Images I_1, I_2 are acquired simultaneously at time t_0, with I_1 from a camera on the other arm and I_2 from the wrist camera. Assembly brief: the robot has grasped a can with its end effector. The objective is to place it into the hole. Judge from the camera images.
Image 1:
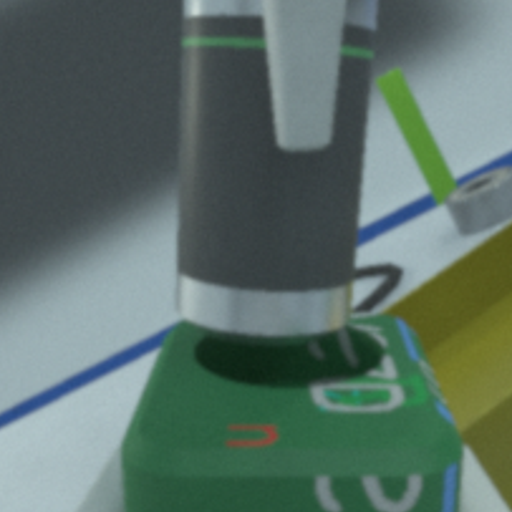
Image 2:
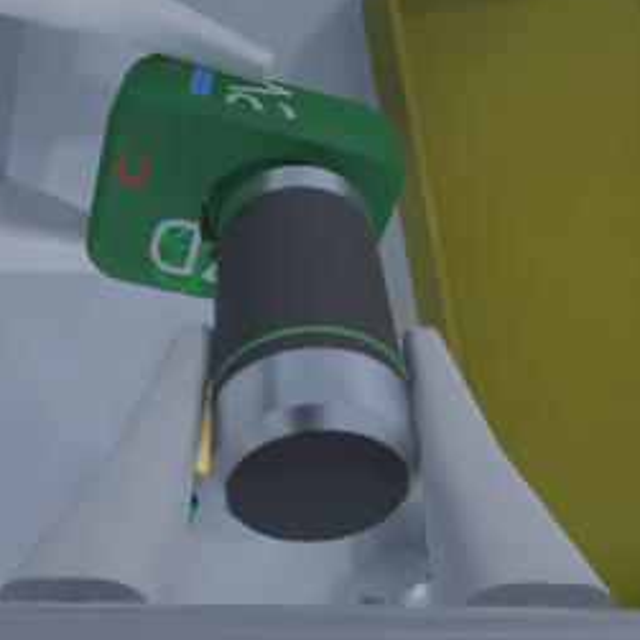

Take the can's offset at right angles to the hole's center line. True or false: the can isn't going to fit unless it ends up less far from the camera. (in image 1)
True
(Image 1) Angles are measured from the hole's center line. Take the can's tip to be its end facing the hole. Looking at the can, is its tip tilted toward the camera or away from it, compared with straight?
toward
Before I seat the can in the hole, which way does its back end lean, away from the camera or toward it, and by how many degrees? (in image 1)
Away from the camera, by 4 degrees.
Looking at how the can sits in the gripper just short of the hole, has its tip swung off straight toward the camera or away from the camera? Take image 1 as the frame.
Its tip has swung 4° toward the camera.
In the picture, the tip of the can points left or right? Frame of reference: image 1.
left
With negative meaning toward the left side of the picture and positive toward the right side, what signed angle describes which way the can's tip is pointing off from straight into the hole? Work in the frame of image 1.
-4°
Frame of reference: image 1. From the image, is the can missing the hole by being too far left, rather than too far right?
Yes
